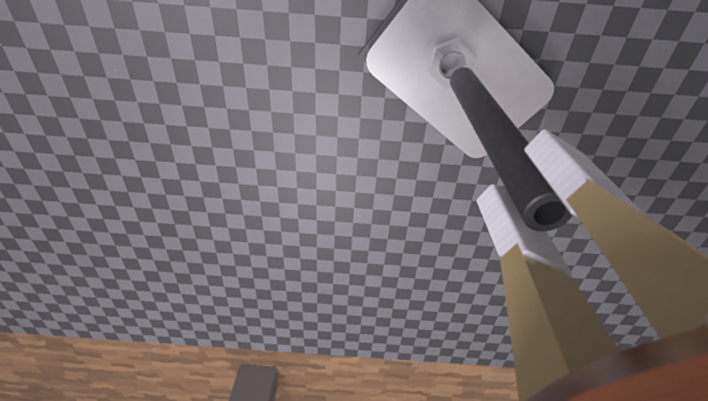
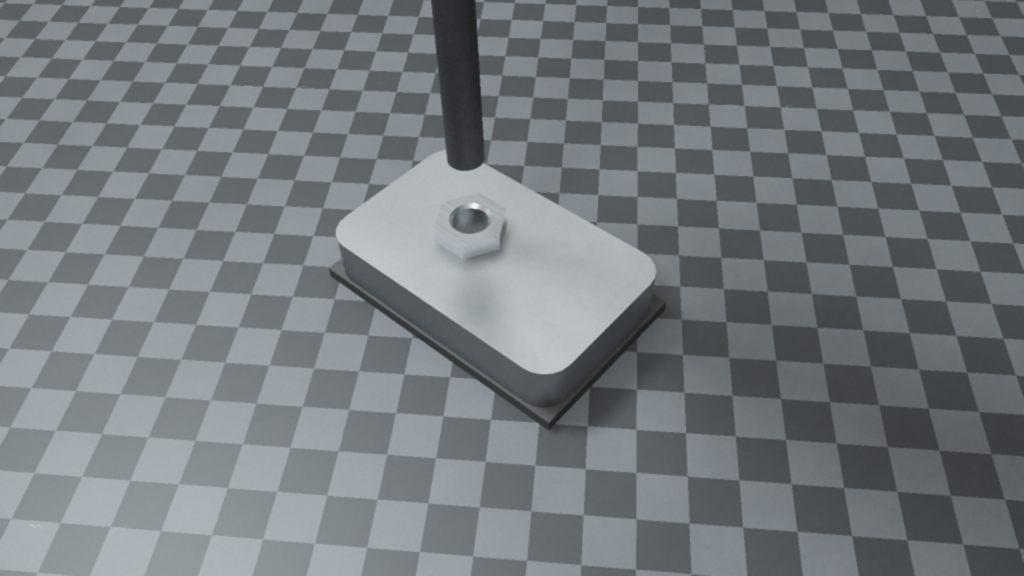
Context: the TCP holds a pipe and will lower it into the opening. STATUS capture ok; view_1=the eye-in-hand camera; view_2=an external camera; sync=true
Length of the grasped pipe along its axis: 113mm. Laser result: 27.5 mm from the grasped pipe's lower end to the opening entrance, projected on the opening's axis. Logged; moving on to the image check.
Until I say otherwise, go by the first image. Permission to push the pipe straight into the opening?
Yes. It's lined up and straight, so slide it straight in.
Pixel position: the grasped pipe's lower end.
(462, 79)
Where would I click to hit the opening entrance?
(452, 65)
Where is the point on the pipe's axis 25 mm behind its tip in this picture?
(473, 96)
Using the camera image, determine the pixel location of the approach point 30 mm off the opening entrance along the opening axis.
(463, 81)
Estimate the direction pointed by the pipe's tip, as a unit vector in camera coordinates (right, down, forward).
[0.04, -0.59, 0.81]
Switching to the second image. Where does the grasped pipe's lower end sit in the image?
(465, 158)
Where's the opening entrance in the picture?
(470, 218)
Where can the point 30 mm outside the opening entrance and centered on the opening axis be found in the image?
(465, 152)
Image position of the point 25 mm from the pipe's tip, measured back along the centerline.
(460, 96)
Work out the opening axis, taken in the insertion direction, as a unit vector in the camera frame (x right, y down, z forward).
[0.02, 0.66, 0.75]
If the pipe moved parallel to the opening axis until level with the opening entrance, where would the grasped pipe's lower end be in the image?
(470, 218)
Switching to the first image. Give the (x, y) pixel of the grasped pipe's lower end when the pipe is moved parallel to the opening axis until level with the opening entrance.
(452, 65)
